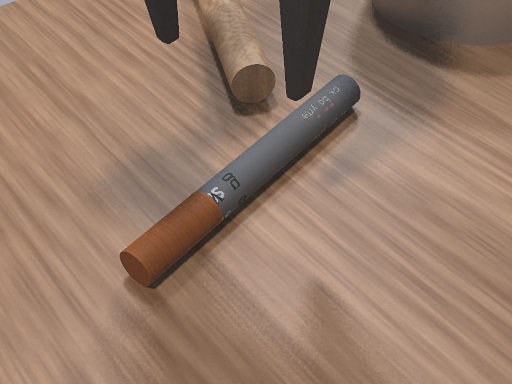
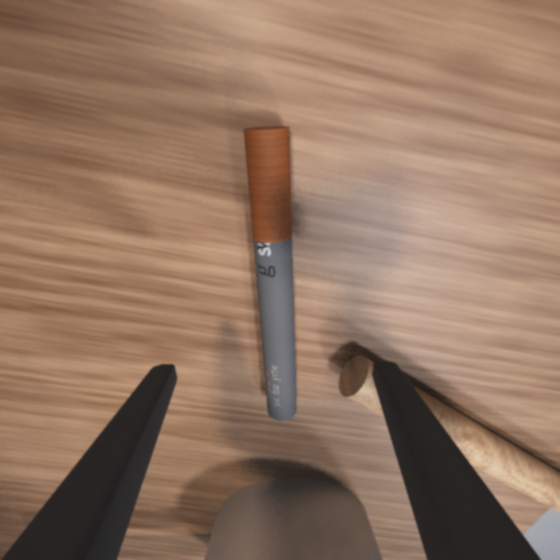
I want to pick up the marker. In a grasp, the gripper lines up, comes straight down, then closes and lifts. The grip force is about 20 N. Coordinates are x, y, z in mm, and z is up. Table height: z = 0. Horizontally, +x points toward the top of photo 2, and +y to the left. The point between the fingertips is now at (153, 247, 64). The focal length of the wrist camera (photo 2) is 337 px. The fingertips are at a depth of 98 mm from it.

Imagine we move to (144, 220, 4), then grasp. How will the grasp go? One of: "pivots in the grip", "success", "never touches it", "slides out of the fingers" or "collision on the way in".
collision on the way in

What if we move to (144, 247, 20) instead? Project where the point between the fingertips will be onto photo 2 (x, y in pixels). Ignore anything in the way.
(276, 313)

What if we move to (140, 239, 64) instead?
(300, 402)

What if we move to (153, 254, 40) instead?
(254, 322)

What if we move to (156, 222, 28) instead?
(343, 297)
